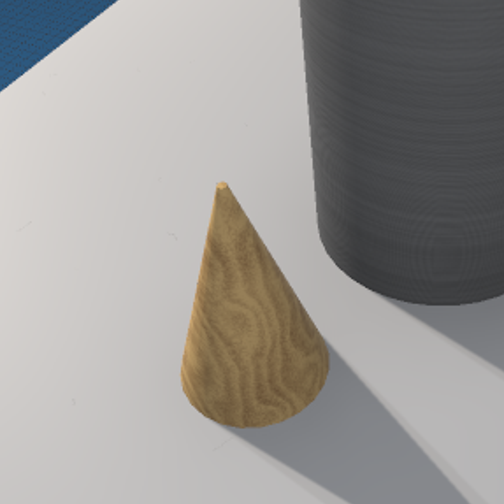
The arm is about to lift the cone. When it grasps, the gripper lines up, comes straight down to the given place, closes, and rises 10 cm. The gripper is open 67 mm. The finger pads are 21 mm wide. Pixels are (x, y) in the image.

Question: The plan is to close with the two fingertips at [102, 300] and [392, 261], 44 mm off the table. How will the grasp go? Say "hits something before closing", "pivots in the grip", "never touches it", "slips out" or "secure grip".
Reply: secure grip
